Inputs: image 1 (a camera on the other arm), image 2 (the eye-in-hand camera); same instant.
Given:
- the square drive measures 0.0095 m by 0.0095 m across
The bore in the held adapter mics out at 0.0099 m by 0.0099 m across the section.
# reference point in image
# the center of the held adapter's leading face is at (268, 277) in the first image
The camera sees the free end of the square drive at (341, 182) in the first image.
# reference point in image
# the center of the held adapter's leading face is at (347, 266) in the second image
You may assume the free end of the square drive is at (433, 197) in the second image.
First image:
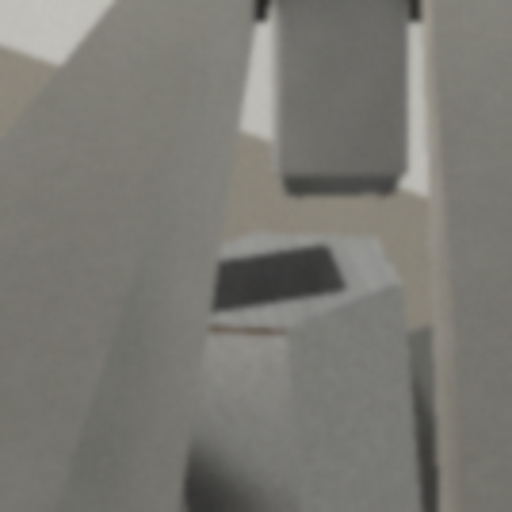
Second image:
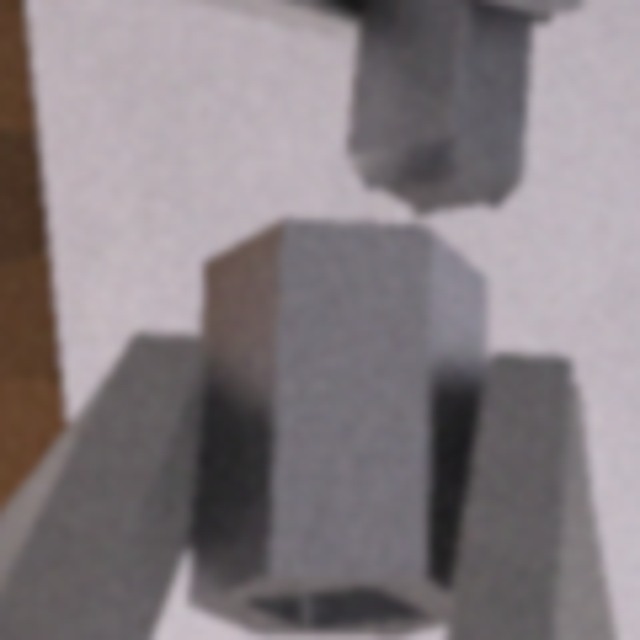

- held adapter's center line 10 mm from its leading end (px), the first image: (280, 431)
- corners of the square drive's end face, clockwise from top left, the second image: (356, 186), (448, 171), (508, 207), (419, 220)
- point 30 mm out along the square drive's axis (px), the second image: (400, 614)
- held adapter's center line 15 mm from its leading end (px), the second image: (342, 470)
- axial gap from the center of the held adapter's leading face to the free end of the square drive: 5.5 mm
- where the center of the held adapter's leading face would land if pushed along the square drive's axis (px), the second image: (354, 194)
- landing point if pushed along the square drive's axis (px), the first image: (269, 194)
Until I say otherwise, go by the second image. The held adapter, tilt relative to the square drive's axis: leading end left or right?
left
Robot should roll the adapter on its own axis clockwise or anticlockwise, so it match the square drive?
anticlockwise
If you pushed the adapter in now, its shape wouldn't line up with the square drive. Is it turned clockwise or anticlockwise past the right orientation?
It's turned clockwise past it.
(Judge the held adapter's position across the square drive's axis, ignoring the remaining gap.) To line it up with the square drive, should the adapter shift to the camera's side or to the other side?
the camera's side
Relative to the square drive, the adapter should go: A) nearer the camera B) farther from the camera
A
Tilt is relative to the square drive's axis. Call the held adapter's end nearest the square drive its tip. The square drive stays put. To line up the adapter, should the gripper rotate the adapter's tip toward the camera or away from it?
Rotate the tip 4° toward the camera.
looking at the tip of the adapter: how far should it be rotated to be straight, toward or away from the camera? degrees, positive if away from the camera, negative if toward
-4°
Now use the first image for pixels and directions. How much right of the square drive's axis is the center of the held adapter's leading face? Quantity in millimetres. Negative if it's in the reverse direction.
-5.1
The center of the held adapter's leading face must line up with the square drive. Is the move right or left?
right
